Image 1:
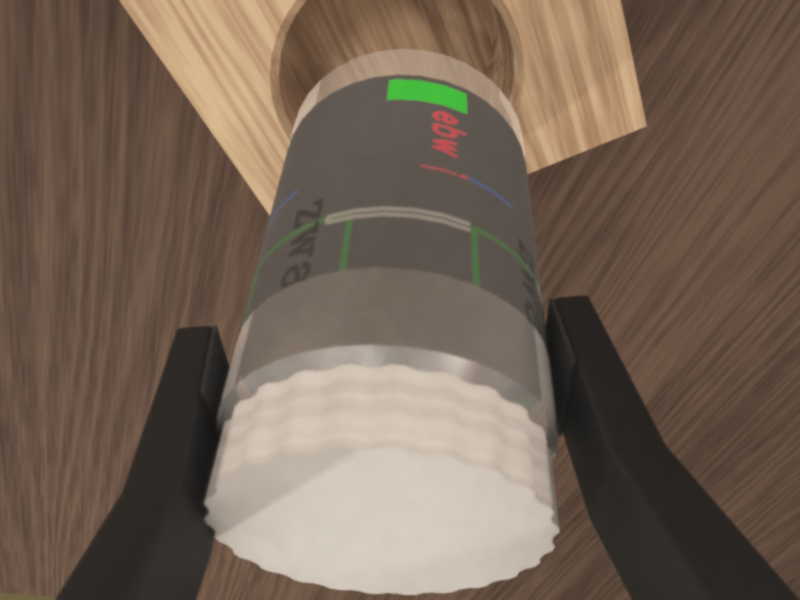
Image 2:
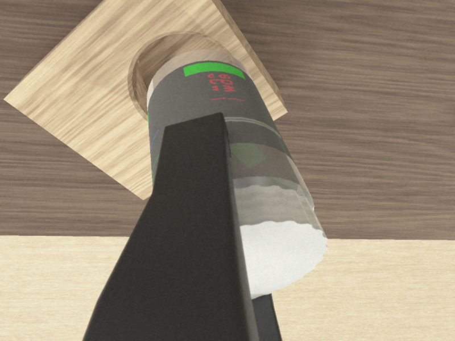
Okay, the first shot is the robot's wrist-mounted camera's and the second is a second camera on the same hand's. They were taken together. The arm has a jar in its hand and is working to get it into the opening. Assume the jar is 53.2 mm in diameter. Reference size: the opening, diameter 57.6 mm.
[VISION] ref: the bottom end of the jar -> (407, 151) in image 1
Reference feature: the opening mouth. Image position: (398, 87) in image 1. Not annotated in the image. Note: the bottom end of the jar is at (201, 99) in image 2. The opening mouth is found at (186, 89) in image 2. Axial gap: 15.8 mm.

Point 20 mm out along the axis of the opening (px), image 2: (185, 108)
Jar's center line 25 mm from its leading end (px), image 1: (402, 223)
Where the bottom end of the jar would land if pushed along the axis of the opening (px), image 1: (402, 120)
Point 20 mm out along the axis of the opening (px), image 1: (404, 126)
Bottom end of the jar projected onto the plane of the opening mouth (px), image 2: (201, 84)
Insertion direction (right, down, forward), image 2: [-0.07, -0.66, 0.75]
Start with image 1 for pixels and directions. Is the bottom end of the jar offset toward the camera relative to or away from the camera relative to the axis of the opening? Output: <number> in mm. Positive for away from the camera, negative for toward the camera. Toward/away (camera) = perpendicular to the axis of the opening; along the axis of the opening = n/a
9
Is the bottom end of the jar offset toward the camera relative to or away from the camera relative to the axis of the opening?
Away
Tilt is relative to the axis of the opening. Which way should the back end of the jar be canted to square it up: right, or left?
It should be canted right.
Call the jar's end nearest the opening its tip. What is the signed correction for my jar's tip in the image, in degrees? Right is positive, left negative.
-7.9°
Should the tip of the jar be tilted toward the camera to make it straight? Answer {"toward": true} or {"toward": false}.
{"toward": false}
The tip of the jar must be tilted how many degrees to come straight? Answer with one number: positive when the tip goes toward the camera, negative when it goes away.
-5.7°
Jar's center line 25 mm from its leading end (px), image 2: (210, 130)
